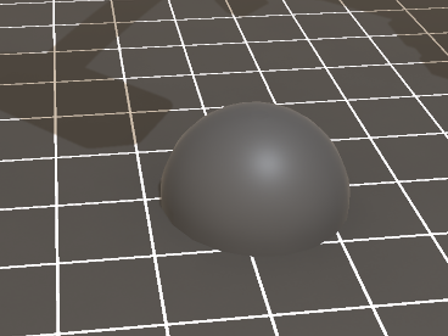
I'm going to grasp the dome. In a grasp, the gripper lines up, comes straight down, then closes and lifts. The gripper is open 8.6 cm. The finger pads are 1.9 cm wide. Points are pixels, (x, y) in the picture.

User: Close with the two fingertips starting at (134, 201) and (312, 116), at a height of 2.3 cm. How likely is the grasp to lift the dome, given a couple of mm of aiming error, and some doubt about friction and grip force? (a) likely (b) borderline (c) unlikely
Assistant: c
